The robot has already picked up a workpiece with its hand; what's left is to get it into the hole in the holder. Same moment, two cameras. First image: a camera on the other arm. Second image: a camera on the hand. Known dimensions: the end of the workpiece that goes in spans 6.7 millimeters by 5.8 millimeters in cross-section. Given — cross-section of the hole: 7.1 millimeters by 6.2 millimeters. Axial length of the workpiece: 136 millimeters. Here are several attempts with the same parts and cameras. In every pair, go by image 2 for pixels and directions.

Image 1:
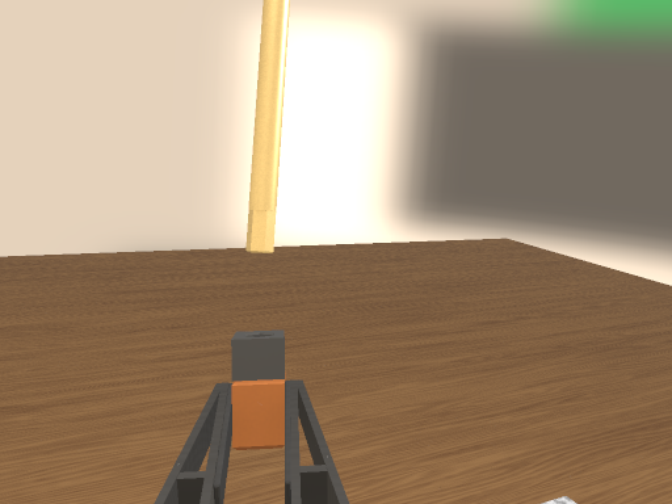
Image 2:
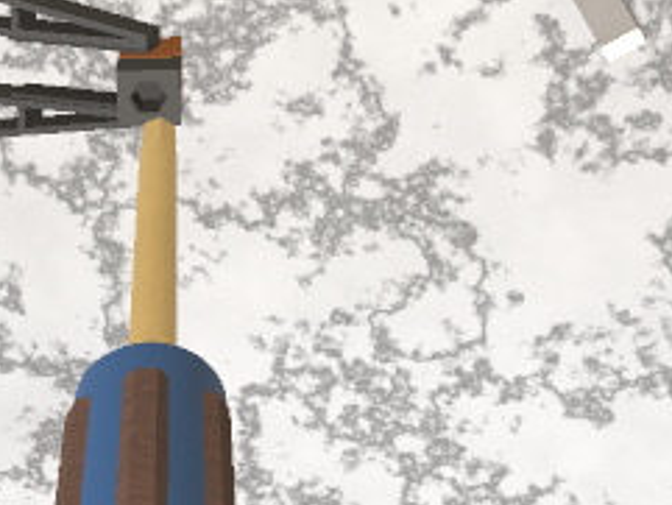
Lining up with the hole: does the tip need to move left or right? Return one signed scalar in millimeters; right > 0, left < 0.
-2.6
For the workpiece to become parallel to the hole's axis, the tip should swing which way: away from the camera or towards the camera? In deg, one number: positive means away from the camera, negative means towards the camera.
5
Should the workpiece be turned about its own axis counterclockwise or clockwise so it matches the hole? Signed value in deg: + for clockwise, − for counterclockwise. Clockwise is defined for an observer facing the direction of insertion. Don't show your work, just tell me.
23
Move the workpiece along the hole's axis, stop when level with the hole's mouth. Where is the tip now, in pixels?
(161, 99)

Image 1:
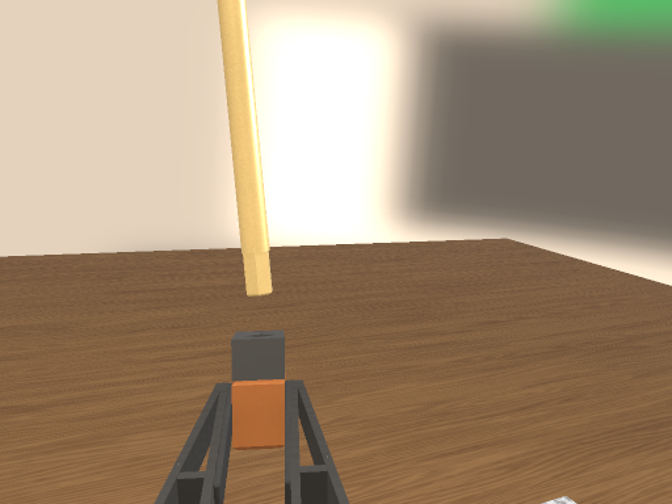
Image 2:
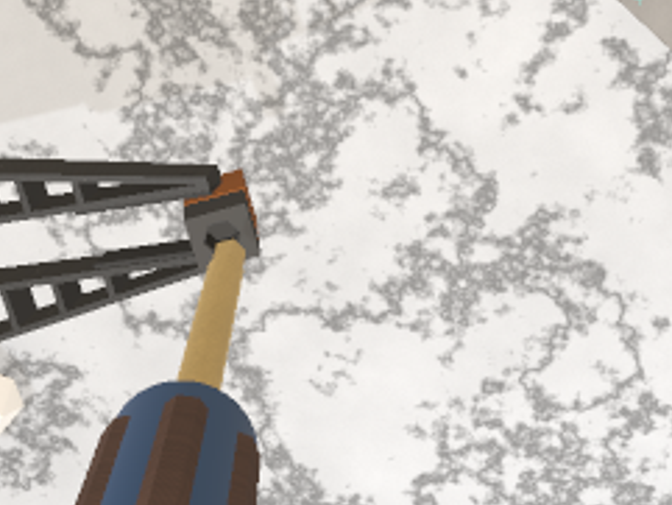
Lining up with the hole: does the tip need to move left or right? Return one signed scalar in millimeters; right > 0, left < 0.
-1.2
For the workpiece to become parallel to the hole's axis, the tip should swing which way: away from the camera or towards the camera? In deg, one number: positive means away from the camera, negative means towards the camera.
-3
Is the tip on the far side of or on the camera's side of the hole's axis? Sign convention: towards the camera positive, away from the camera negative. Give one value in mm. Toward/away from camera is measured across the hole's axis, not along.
0.0
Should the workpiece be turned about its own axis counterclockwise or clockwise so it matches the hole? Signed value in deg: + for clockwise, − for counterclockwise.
-1
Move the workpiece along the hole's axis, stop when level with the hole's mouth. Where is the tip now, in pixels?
(228, 237)

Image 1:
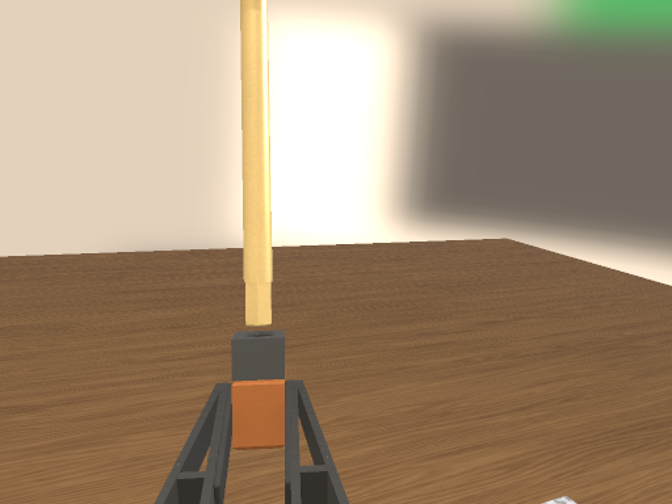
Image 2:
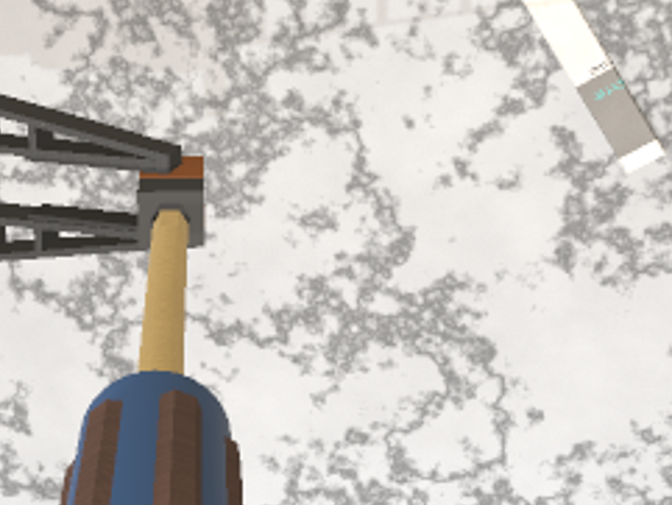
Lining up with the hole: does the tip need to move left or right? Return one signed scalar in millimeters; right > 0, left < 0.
0.0
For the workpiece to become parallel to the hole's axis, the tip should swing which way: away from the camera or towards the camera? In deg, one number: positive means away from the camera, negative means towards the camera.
0
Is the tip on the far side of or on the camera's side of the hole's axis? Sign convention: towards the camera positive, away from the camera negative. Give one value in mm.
0.0
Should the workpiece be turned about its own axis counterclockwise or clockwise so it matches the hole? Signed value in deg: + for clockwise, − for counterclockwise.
0
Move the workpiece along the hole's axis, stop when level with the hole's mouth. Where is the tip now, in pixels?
(170, 220)

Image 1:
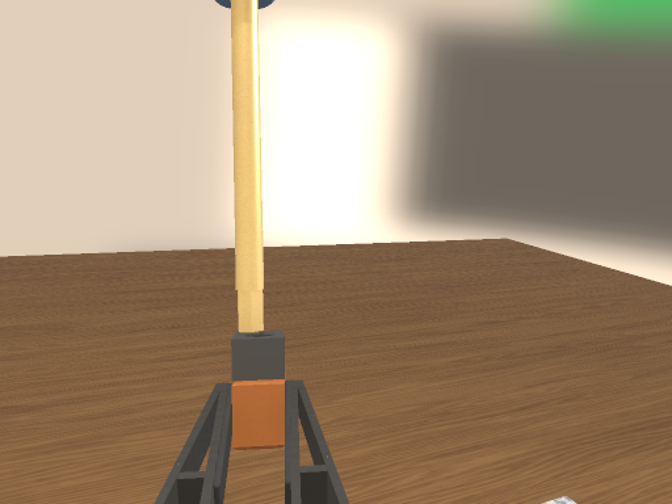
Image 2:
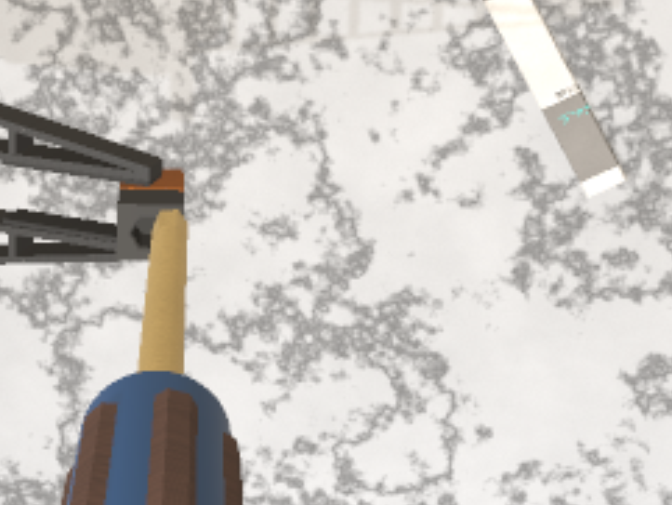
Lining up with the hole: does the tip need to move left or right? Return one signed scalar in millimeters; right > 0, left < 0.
-3.9
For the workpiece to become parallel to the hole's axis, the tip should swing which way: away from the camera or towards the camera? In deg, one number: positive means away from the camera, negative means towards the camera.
0
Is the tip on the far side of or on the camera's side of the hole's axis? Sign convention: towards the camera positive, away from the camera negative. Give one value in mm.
2.1
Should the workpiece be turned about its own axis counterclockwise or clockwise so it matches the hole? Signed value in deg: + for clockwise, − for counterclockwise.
7
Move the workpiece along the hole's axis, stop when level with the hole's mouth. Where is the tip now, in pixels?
(170, 223)

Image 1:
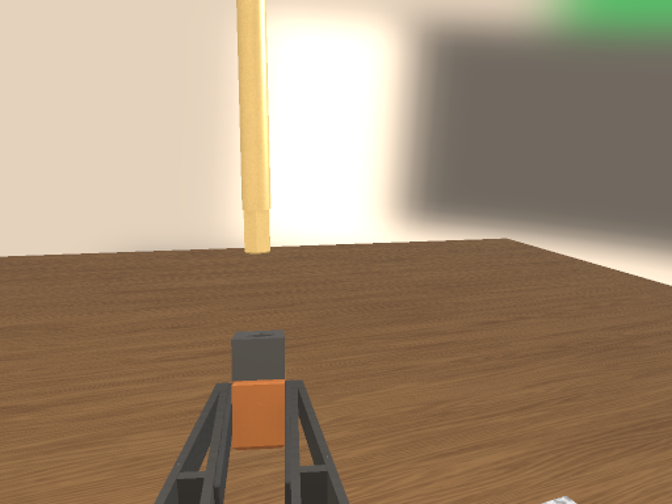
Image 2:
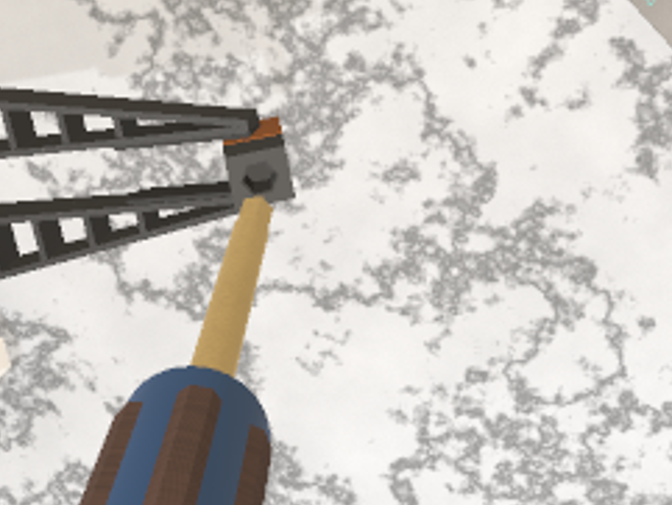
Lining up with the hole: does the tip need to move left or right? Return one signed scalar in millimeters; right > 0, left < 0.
1.5
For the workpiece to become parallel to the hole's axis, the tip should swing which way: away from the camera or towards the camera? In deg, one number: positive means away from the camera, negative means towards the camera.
0
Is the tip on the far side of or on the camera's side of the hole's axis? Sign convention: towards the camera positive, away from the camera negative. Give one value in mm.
-0.2
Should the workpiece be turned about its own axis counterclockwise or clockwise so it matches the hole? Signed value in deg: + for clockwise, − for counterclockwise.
0
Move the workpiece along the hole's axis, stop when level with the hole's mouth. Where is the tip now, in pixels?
(252, 180)
